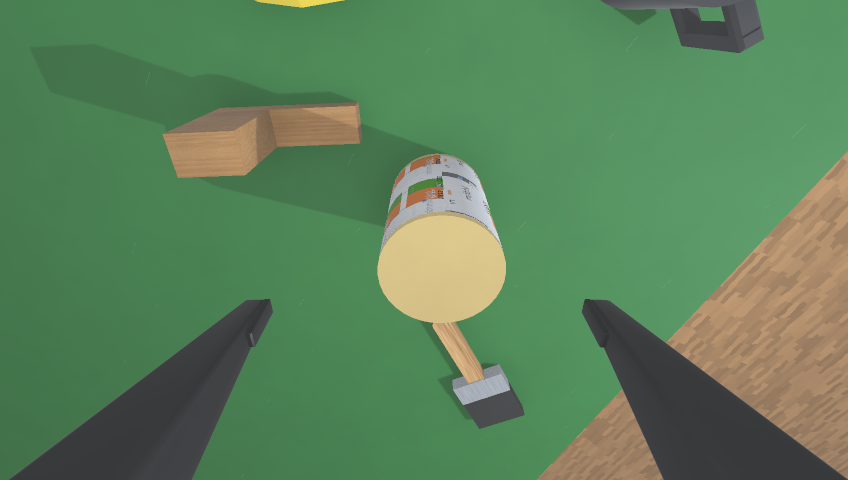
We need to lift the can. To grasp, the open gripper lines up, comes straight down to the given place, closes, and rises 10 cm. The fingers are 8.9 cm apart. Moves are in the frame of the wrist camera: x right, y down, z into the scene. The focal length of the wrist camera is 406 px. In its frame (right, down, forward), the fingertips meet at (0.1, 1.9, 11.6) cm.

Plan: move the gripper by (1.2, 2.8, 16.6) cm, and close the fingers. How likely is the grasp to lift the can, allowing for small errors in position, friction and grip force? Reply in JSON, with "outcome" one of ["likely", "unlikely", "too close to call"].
{"outcome": "unlikely"}

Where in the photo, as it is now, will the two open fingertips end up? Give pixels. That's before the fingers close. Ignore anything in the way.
(378, 307) and (506, 307)

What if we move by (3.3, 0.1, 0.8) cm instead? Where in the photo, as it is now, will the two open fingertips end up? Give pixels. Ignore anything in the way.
(390, 303) and (680, 303)

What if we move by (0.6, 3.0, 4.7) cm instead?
(331, 359) and (552, 360)

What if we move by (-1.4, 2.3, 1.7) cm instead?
(249, 366) and (520, 367)

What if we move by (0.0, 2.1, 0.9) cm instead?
(282, 366) and (570, 367)

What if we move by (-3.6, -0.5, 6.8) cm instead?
(249, 270) and (444, 270)

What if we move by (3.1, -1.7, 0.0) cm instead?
(379, 245) and (690, 245)
